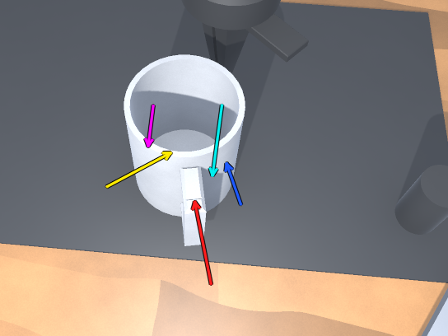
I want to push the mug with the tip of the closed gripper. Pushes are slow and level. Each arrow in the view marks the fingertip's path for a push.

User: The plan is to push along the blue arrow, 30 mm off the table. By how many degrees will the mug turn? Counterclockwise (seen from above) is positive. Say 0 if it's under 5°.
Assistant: 19
